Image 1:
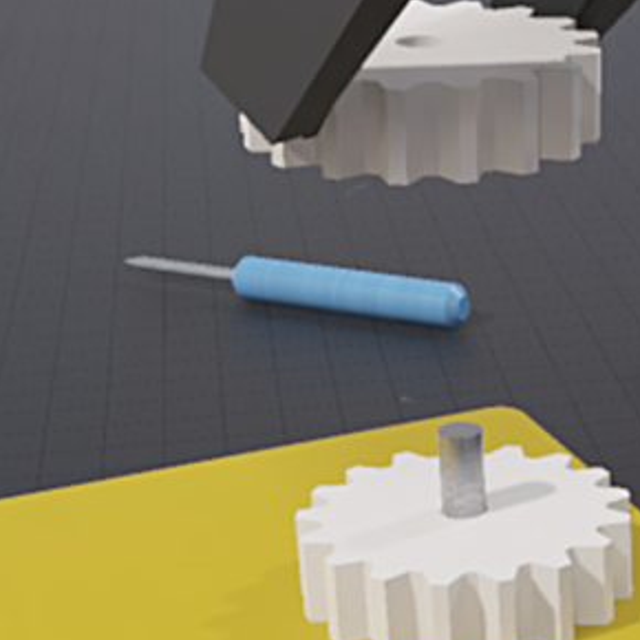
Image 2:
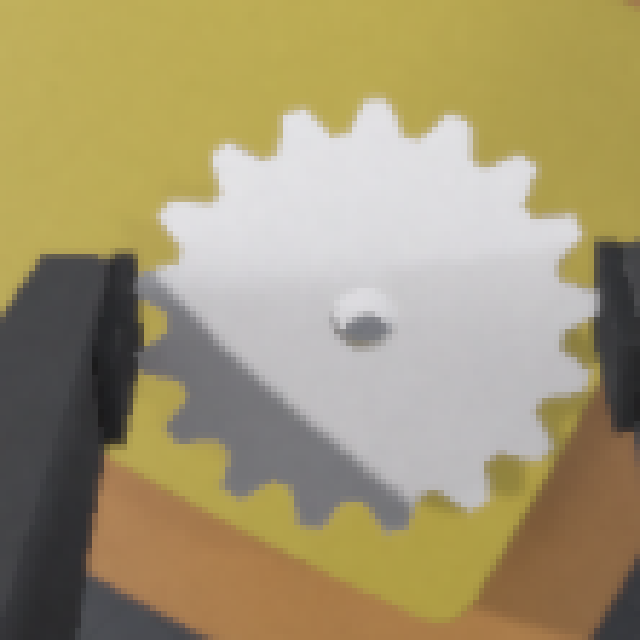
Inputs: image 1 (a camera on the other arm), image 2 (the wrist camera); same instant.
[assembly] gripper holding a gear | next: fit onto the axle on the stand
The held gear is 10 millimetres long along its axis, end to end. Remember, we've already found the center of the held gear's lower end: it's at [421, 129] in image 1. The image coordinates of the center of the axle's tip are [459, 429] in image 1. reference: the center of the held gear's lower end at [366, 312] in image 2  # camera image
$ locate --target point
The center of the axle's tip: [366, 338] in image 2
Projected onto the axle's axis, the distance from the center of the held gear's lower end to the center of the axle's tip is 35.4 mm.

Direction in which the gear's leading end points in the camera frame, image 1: [-0.02, 0.91, 0.40]
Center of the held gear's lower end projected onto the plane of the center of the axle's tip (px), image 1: [438, 424]
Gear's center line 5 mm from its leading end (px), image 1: [421, 85]
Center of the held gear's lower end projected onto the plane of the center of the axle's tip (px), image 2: [366, 311]
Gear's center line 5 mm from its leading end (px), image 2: [365, 315]
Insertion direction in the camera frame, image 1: [0.02, 0.93, 0.36]
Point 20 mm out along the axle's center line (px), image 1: [451, 266]

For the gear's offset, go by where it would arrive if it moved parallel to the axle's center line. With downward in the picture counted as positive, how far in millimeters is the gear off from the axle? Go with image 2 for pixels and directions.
-3.2 mm

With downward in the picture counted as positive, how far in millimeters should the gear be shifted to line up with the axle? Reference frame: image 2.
+3.2 mm

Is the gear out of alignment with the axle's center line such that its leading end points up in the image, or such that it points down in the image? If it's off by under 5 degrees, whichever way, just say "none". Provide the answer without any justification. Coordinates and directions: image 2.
none

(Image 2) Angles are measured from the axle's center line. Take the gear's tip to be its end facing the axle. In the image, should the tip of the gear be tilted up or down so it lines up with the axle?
down

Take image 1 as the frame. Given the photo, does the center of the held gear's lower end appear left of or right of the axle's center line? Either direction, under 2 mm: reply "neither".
Left

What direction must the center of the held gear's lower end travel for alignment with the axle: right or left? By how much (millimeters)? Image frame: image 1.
Right, 2.4 mm

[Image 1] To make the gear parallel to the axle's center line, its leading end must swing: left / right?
Right

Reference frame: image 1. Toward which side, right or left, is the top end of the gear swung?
right
